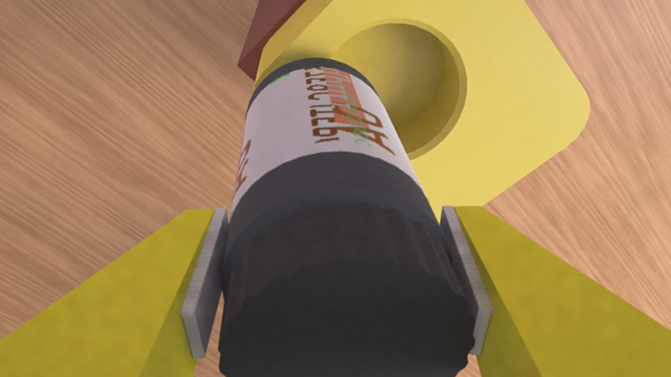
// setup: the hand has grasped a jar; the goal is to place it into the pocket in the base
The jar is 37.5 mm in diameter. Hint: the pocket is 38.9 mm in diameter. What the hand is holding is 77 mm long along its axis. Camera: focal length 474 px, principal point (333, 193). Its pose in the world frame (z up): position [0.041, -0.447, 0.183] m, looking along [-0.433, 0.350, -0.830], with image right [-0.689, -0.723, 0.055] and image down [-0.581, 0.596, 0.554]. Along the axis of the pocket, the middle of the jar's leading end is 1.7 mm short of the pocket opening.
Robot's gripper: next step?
Tilt the jar's tail end 2° left, pivoting on its leading end. Shift the jar 21.5 mm right and 1.5 mm closer to the camera. Then slide it straight in.
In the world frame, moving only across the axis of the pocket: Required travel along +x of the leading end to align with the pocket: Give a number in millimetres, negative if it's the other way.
-9.8
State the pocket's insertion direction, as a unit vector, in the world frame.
[0.00, 0.00, -1.00]
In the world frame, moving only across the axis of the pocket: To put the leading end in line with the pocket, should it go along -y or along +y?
-y
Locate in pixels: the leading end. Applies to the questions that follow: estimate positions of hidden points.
(315, 123)
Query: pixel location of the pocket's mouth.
(390, 98)
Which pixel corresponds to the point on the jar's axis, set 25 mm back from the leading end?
(321, 168)
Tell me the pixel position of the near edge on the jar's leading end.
(299, 65)
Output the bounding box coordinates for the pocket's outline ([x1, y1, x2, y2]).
[319, 25, 461, 159]
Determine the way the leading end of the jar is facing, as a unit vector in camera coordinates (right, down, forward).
[-0.09, -0.54, 0.84]
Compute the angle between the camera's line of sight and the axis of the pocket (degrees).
24
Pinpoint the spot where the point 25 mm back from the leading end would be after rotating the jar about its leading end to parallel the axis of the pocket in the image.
(317, 169)
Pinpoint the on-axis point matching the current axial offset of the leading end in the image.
(391, 100)
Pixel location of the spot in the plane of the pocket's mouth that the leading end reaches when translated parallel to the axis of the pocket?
(314, 120)
